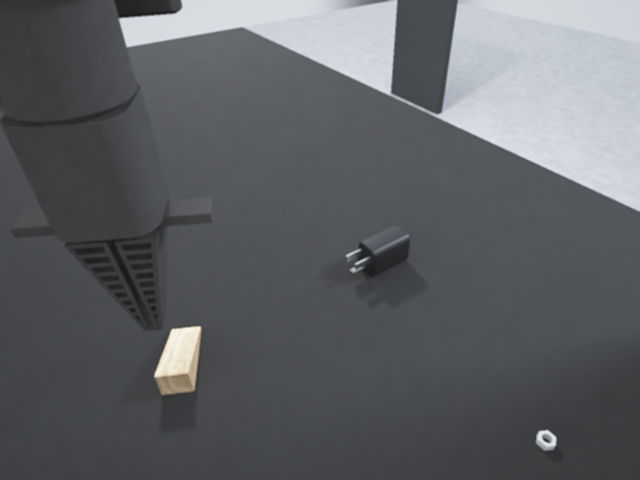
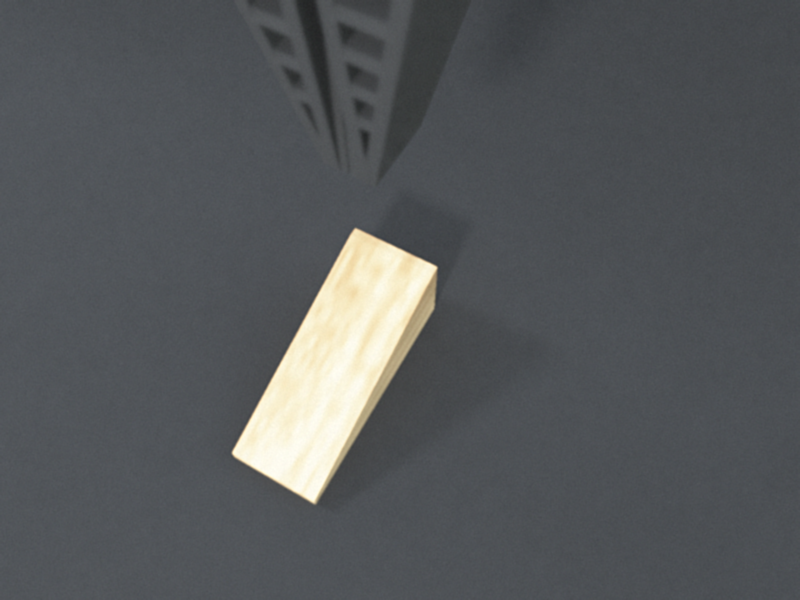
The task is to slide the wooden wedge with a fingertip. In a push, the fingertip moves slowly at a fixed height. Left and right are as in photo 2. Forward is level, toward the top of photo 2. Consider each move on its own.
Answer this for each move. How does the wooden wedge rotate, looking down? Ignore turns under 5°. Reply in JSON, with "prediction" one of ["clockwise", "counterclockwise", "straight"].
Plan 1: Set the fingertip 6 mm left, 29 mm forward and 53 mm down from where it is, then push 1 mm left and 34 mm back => {"prediction": "straight"}
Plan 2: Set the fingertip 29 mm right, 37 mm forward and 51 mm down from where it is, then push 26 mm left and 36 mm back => {"prediction": "straight"}
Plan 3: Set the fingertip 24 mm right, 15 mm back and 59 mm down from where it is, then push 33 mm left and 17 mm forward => {"prediction": "counterclockwise"}
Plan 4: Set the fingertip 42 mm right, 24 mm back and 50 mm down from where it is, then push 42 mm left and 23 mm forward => {"prediction": "counterclockwise"}
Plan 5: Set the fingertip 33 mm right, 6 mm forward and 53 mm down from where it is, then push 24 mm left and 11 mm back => {"prediction": "counterclockwise"}
